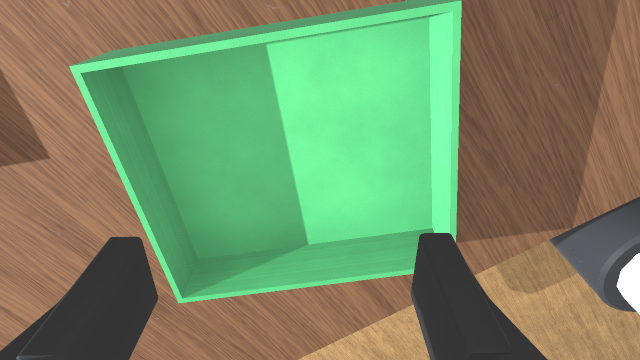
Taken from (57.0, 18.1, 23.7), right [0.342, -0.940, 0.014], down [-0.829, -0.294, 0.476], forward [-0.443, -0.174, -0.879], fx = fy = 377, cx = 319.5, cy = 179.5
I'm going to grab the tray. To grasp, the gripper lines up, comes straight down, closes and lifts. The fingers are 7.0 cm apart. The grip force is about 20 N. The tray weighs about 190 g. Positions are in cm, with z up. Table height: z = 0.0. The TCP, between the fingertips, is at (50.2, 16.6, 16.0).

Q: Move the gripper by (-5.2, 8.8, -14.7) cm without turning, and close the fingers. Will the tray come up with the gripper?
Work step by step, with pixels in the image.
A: Open fingertips: (85, 133) and (197, 132)
Their height above the table: 1.3 cm
Way in: clear.
The fingers overlap it by 3.1 cm from their tips.
Width at the pads: 0.6 cm
Once gripped, the pads press on it head-on.
Weight: about 190 g
Center of mass: (293, 160), 10.0 cm horizontally from the middle of where it's gripped
The pads can hold that.
Answer: Yes.

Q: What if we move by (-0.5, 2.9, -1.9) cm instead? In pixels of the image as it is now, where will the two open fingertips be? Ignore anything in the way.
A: (76, 213) and (308, 210)

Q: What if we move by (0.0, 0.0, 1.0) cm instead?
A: (134, 298) and (424, 294)

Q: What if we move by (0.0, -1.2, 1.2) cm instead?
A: (180, 316) and (468, 312)

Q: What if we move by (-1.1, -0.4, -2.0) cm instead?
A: (183, 255) and (397, 252)
